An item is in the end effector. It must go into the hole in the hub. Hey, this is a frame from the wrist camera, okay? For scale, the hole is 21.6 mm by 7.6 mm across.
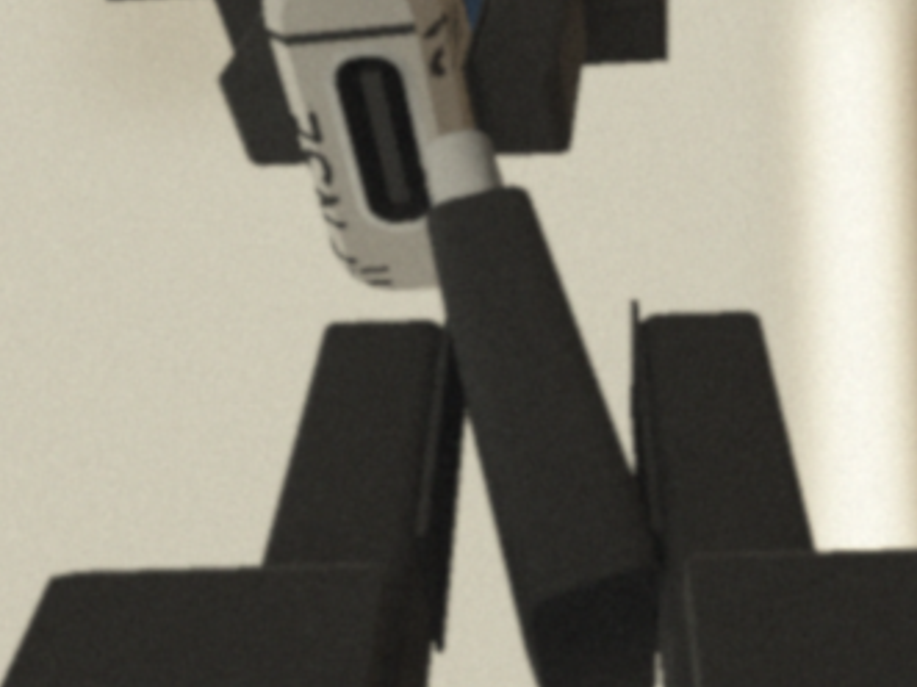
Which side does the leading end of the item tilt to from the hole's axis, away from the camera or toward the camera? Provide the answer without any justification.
Toward
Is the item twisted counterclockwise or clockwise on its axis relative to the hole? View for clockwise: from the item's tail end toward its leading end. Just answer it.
Clockwise
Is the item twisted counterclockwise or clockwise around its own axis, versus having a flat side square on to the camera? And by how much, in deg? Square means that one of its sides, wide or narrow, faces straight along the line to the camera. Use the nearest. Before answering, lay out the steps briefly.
Across its leading end, its midline runs from [434, 213] to [498, 197]
Square to the camera, that would run from [435, 215] to [498, 195]
So it's rolled about 5° clockwise
=> Clockwise, 5°
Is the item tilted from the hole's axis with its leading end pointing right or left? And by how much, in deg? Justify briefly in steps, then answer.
Leading end at [466, 205]
30 mm back along its center line: [541, 458]
If it were straight, that would be at [419, 428]
The difference has a component of 130.3 px right
At about 12.44 px/mm, that's 130.3 / 12.44 = 10.5 mm
Its tail end leans asin(10.5 / 30) = 20° that way, so its leading end points left
=> Left, 20°
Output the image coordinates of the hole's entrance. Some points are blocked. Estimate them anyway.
[384, 143]
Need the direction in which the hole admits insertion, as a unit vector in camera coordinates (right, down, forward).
[0.03, -0.49, 0.87]
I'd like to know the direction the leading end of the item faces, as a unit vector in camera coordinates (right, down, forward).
[-0.29, -0.62, 0.73]
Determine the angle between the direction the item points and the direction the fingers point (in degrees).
17°
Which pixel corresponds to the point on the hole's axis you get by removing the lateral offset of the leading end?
[369, 182]
